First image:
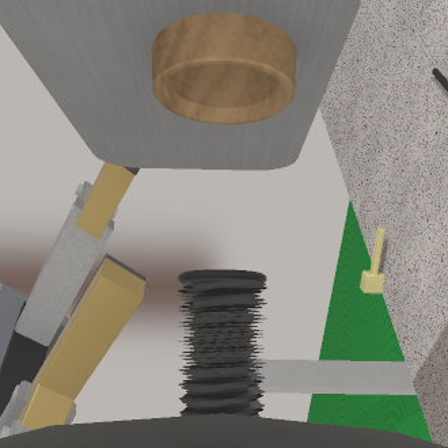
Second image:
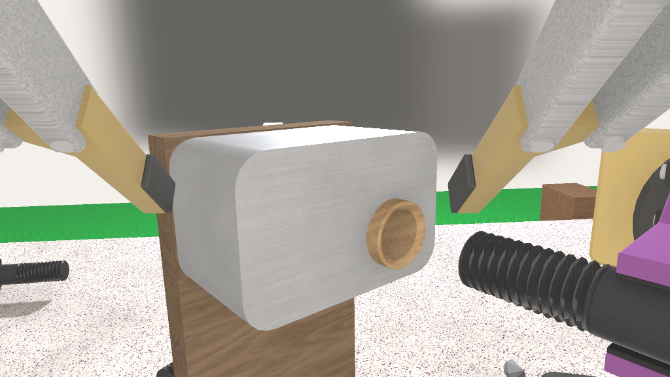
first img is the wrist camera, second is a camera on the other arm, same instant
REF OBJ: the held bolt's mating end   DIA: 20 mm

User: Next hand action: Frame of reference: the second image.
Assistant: It's lined up and straight, so slide it straight in.
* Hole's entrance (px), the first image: [223, 96]
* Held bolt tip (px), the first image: [222, 274]
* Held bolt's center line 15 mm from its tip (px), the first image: [222, 347]
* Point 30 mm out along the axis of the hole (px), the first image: [222, 263]
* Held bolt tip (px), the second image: [474, 258]
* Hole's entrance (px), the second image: [403, 235]
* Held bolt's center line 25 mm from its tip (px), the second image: [548, 282]
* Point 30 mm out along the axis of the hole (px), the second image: [469, 256]
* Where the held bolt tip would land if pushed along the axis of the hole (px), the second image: [402, 235]
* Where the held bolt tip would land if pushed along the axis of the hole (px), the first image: [223, 97]
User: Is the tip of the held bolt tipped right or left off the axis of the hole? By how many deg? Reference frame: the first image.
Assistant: 1 degree left
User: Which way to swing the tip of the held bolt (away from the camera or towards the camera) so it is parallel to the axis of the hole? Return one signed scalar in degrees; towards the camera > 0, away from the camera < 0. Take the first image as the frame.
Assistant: 0
